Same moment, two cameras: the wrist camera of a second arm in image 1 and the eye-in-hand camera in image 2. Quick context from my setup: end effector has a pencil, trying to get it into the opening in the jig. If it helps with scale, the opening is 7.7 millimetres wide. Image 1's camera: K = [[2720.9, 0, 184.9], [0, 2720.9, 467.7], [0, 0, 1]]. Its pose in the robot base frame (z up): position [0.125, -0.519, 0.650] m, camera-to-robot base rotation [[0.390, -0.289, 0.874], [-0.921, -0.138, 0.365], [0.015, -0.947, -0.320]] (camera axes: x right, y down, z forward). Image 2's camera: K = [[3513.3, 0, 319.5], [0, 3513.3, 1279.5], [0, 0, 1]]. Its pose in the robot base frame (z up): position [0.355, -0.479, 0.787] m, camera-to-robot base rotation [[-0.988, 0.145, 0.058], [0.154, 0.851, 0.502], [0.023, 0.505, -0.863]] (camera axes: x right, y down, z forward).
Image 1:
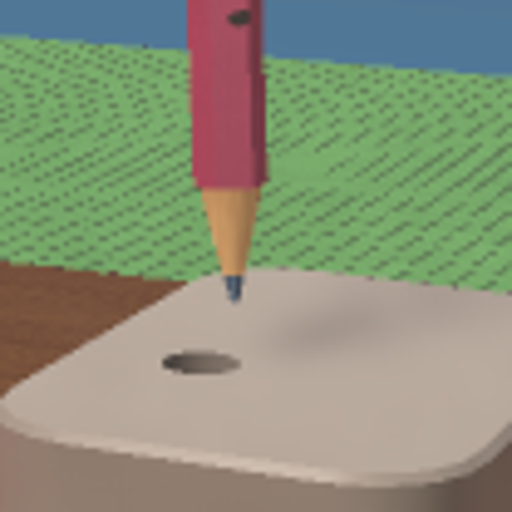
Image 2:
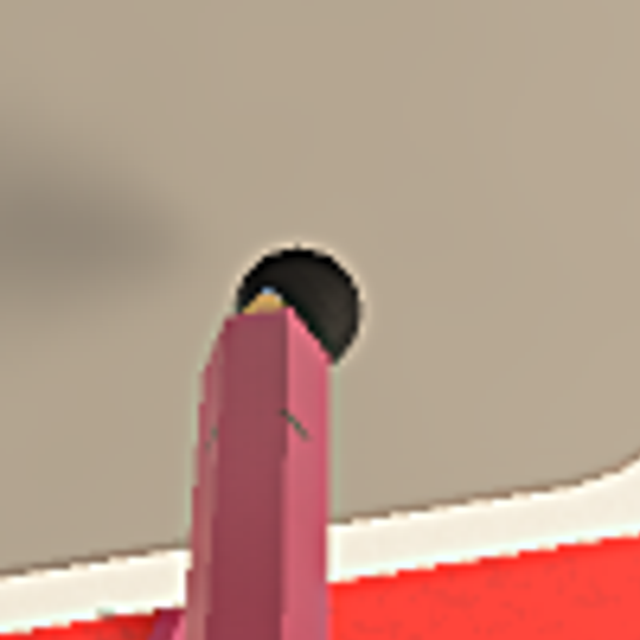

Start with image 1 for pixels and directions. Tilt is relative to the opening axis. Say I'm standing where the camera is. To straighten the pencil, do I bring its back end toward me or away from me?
Toward

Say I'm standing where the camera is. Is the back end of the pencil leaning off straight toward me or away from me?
Away

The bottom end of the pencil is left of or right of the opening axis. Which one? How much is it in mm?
right, 3.2 mm

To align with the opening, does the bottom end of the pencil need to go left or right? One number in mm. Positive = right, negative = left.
-3.2

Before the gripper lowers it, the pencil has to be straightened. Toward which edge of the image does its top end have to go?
Right

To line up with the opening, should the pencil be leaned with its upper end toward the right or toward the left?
Its upper end should be leaned toward the right.
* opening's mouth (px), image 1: [201, 363]
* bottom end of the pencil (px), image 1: [234, 303]
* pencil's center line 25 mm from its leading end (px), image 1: [225, 42]
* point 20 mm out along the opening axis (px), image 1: [204, 160]
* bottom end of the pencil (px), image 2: [268, 295]
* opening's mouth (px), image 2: [297, 312]
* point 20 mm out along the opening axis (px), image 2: [303, 408]
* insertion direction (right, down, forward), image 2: [-0.02, -0.50, 0.86]
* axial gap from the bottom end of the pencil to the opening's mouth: 6.0 mm
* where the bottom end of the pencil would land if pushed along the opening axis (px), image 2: [267, 268]
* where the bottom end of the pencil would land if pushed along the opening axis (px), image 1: [233, 363]

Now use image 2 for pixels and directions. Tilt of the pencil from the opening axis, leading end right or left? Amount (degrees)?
right, 1.3°
